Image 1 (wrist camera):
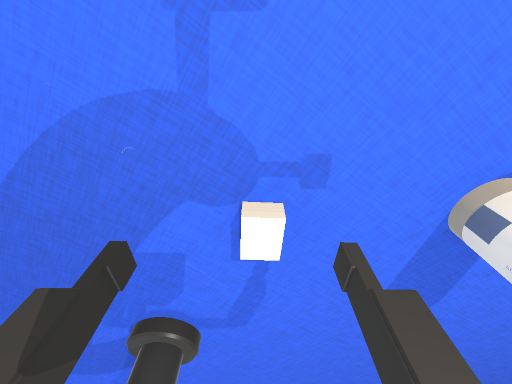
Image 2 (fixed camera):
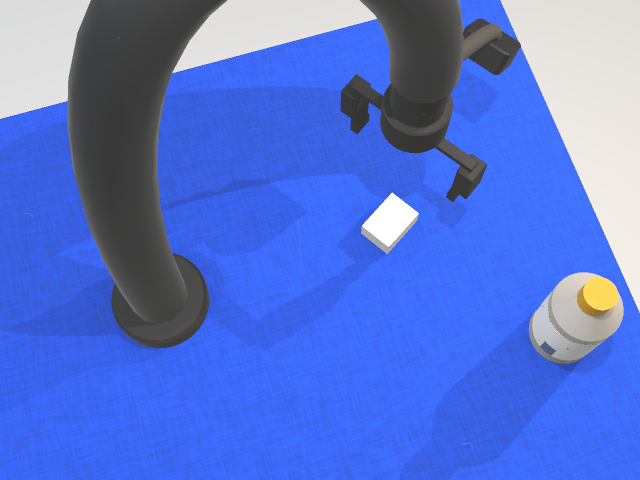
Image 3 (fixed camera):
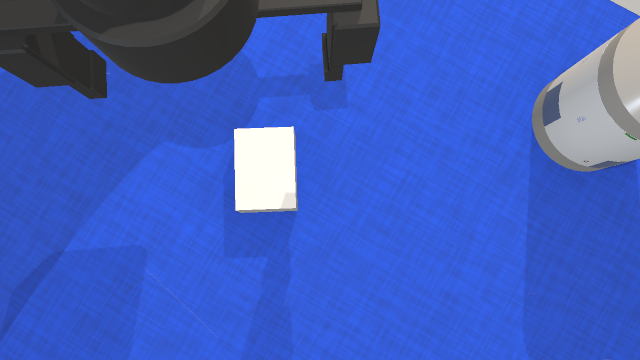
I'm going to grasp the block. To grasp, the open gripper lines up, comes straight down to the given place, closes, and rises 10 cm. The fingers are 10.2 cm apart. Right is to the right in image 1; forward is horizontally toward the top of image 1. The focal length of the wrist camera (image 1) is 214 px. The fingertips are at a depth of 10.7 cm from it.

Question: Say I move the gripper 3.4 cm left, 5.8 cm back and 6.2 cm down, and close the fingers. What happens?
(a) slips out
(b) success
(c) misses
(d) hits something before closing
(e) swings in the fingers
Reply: d
